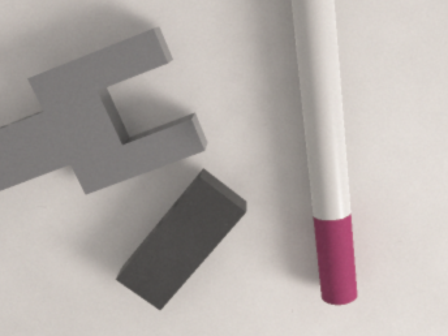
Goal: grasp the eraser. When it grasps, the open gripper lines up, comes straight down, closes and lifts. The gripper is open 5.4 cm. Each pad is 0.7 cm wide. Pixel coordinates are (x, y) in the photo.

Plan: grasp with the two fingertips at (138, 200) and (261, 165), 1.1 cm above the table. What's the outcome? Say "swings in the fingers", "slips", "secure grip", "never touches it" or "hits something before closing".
slips
